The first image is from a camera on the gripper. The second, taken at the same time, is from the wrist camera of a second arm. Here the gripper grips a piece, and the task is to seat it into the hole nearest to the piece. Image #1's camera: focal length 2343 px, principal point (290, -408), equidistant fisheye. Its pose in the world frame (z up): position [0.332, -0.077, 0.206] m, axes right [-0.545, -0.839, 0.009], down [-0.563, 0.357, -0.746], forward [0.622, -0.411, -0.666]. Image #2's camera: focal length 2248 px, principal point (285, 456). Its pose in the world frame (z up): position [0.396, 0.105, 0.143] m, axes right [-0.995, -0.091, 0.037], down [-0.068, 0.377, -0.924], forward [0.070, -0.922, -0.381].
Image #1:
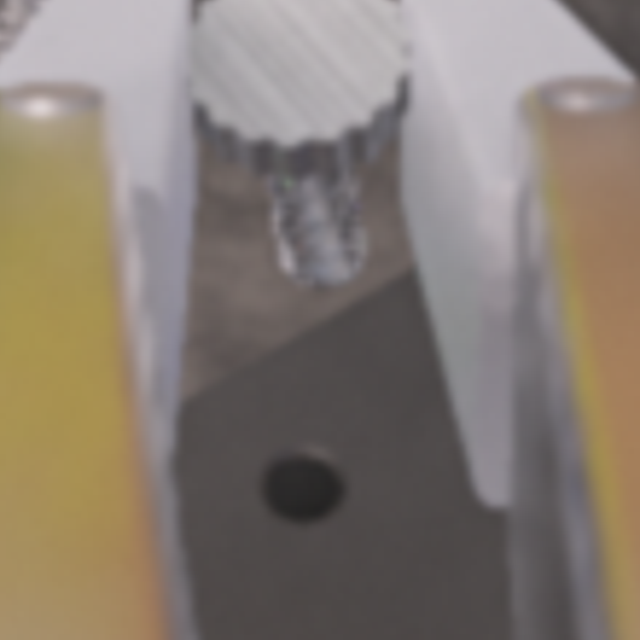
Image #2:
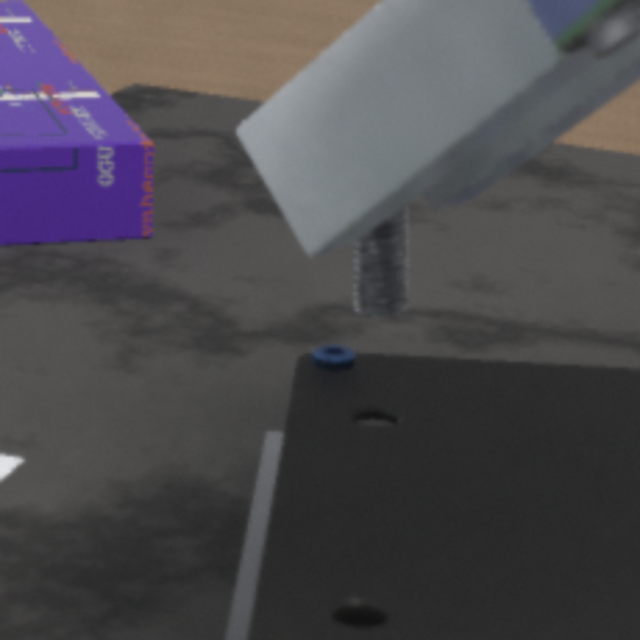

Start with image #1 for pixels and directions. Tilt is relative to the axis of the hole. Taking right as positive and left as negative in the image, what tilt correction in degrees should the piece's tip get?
-5°
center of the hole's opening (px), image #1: (304, 485)
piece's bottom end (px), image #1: (322, 254)
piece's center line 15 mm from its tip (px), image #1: (307, 132)
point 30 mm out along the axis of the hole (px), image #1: (310, 302)
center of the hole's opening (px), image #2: (360, 612)
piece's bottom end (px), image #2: (381, 308)
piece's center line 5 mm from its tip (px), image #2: (380, 265)
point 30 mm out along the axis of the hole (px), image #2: (373, 367)
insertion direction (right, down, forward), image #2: [-0.04, 0.92, 0.38]
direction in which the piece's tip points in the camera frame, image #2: [0.02, 0.90, 0.44]
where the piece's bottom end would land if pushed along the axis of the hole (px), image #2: (364, 610)
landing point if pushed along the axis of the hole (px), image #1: (313, 484)
